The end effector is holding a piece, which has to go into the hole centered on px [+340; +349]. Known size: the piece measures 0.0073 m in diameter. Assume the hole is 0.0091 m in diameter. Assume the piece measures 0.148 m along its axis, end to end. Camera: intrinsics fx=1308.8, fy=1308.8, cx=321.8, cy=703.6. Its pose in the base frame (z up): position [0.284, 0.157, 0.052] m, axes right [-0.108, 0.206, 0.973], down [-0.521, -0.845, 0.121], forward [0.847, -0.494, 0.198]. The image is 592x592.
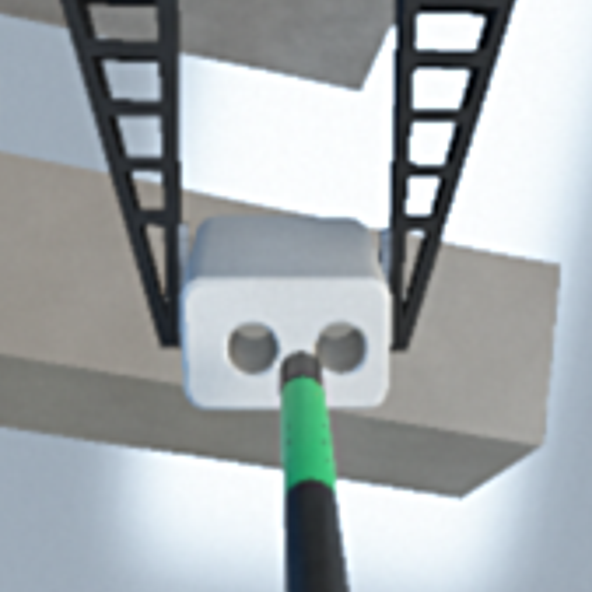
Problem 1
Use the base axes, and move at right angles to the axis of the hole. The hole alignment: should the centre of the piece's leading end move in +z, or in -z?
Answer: +z
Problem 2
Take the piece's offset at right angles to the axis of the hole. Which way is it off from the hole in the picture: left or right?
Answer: Left
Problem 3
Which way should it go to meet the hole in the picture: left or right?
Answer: Right
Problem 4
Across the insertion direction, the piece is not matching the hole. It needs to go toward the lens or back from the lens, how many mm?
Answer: Back from the lens, 1.6 mm.
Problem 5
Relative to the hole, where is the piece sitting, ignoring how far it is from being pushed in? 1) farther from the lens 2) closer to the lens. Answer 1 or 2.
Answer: 2
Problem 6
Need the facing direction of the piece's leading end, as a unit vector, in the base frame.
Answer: [1.00, 0.00, 0.07]
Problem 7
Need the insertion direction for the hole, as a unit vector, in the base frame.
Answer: [1.00, 0.00, 0.08]
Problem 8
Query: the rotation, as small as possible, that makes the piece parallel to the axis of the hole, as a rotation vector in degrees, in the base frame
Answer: [0, 0, 0]
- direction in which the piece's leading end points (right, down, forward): [-0.04, -0.51, 0.86]
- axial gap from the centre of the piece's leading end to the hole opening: 15.0 mm
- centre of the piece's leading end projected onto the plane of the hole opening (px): x=298, y=346
